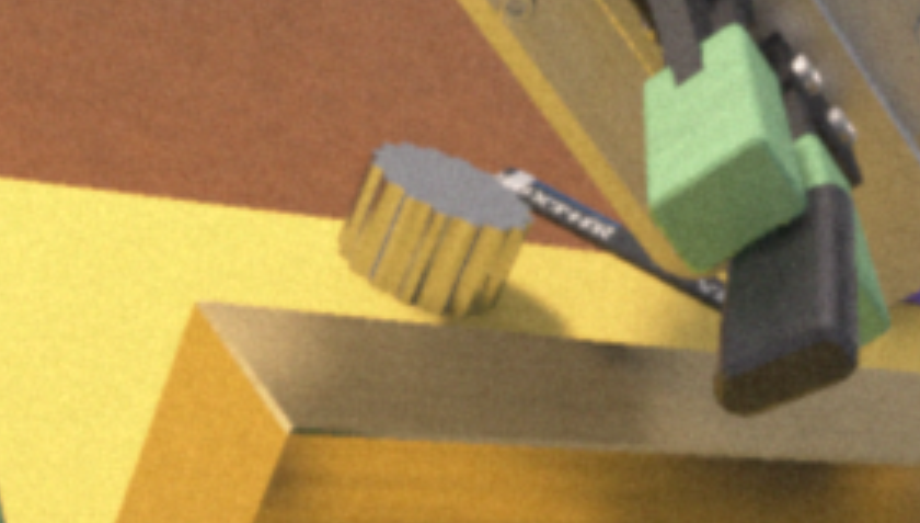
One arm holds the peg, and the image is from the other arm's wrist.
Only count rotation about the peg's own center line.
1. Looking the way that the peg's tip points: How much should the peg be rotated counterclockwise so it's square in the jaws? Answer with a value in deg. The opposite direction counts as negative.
-7
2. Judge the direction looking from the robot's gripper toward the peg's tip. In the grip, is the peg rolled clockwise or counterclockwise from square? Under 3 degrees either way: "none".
Counterclockwise
